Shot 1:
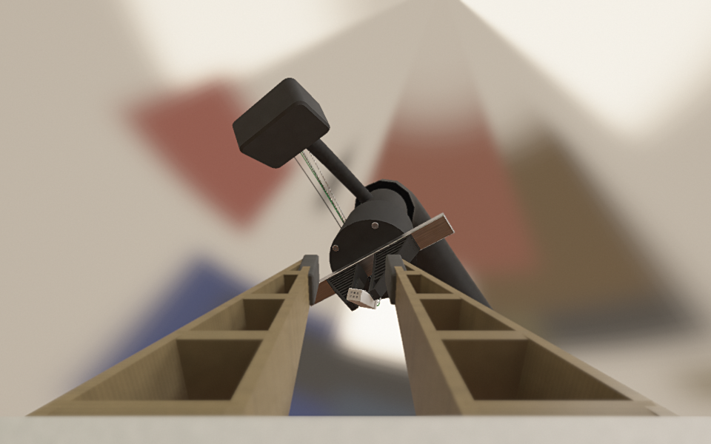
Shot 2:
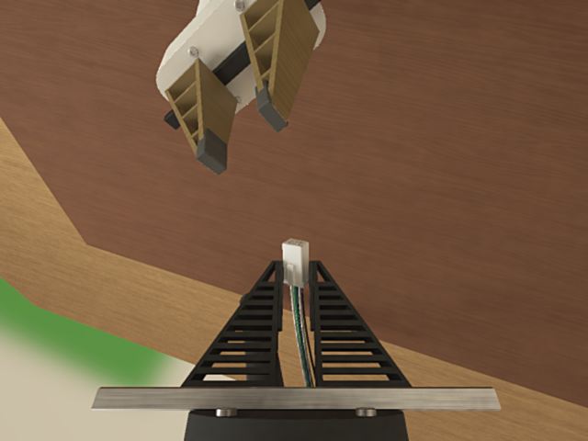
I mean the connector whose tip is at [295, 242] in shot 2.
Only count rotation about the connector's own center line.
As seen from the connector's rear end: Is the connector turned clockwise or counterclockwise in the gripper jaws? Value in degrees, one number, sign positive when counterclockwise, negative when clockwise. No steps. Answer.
31

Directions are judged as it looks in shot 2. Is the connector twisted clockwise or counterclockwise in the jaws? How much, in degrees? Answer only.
clockwise, 31 deg

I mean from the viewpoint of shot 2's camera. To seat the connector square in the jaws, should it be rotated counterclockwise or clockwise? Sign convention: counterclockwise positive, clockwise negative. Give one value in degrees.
31
